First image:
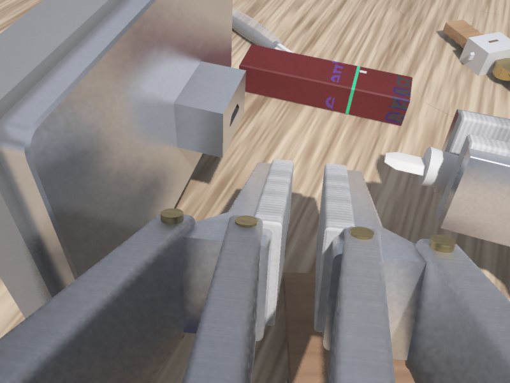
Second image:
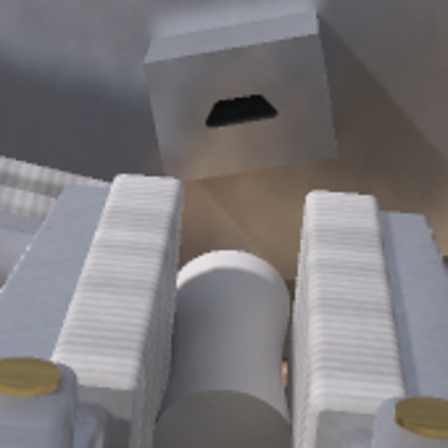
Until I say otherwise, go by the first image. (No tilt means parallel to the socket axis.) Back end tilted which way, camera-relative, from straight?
Away from the camera.
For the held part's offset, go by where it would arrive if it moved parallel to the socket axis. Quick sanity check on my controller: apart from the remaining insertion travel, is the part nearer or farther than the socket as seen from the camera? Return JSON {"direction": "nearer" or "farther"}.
{"direction": "farther"}
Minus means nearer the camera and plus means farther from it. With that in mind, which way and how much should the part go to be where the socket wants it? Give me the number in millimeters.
-2.1 mm
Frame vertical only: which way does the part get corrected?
Toward the top
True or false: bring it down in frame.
False
